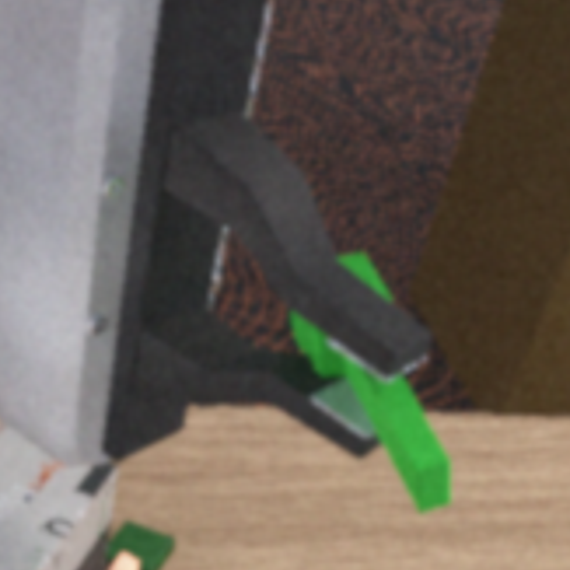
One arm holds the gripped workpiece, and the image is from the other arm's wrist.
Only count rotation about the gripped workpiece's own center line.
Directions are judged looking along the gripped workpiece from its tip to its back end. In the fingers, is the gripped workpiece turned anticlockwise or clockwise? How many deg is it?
anticlockwise, 21°
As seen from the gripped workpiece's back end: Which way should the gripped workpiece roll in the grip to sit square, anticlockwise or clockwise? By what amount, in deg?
anticlockwise, 21°
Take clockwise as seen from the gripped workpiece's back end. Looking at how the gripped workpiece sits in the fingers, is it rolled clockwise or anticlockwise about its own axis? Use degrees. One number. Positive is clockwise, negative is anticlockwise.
21
